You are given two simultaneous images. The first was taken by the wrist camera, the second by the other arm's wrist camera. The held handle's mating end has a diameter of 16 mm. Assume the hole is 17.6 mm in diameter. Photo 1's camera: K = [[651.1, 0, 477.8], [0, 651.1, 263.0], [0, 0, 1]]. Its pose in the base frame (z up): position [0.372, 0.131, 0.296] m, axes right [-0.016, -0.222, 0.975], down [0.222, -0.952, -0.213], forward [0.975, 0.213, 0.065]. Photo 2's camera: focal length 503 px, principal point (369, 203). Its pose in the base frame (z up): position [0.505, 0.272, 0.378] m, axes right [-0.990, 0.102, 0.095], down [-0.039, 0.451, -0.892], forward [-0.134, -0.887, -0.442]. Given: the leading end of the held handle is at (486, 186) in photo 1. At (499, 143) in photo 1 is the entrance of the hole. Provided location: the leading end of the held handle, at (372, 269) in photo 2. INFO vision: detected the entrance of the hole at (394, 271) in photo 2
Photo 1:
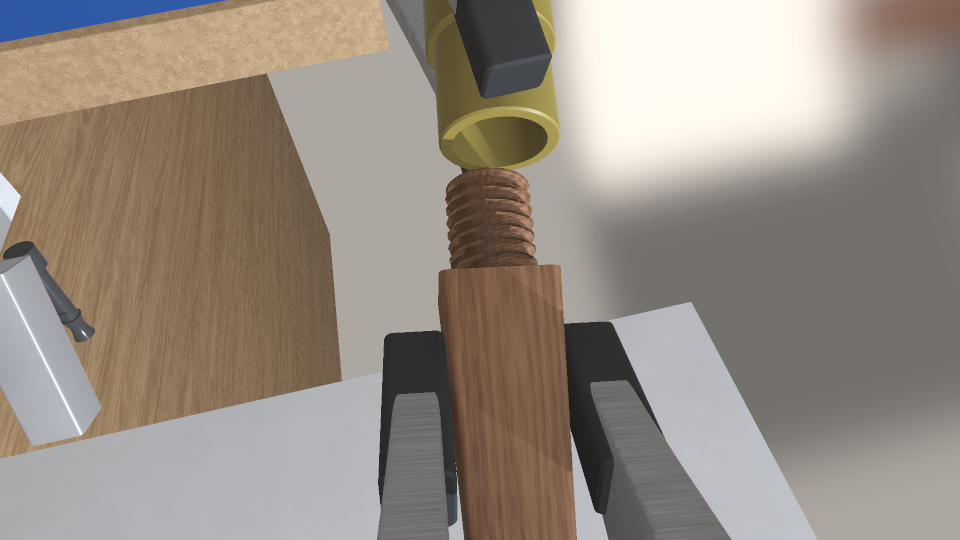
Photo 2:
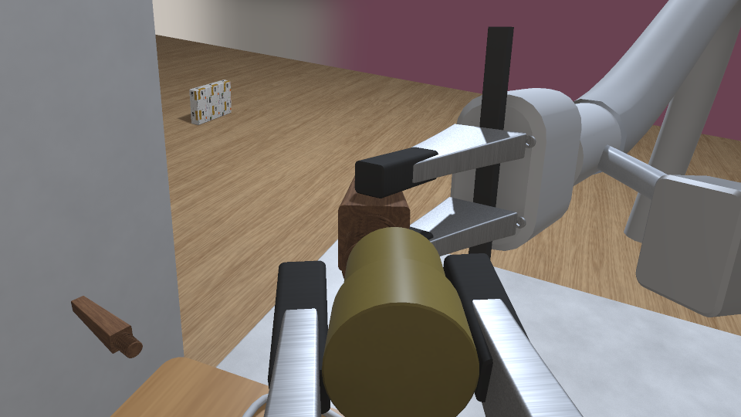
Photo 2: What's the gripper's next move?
Shift the held handle 5.1 mm right and 2.3 mm to the near side. Then slide it straight in.

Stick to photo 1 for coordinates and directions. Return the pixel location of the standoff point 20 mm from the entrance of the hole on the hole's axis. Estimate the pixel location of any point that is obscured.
(509, 244)

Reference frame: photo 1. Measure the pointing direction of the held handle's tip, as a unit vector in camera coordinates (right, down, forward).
[-0.07, -0.93, 0.35]

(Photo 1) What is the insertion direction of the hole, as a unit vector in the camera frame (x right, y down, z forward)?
[-0.07, -0.93, 0.35]

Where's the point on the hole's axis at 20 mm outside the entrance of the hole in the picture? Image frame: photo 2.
(392, 239)

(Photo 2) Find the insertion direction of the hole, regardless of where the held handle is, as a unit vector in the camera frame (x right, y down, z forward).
[-0.02, 0.30, -0.95]

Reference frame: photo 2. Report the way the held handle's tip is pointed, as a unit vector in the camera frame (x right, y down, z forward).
[-0.02, 0.30, -0.95]

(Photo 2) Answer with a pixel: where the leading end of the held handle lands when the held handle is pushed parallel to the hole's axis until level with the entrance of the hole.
(372, 280)

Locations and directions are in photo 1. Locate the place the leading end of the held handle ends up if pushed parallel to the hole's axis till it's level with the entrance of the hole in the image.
(484, 157)
